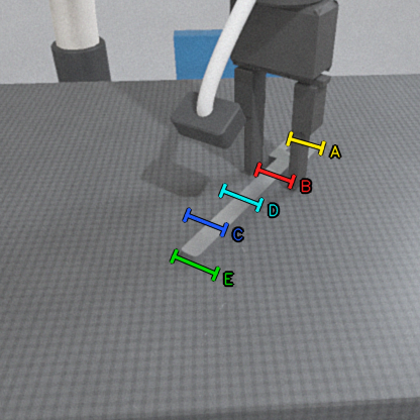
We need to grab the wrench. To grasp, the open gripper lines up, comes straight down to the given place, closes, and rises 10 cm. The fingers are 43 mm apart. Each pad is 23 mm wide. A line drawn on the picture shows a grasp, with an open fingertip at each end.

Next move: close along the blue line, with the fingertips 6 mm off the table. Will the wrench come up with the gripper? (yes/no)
no
